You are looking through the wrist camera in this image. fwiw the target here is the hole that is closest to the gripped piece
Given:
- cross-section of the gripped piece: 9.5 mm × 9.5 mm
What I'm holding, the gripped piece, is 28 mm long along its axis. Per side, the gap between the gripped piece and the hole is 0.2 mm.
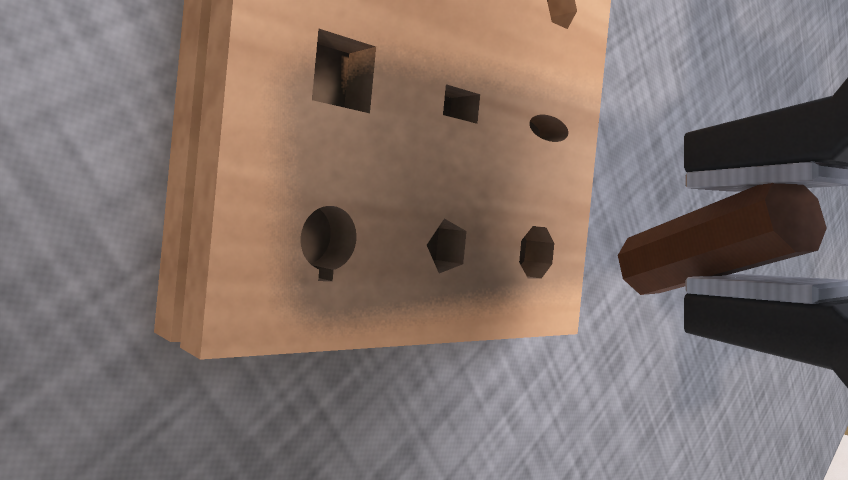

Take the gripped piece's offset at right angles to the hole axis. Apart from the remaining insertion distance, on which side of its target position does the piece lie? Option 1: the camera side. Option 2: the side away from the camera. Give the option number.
1

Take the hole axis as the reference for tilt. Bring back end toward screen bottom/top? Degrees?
Toward screen bottom, 18°

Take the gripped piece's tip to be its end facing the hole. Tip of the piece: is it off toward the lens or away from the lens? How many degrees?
Away from the lens, 20°
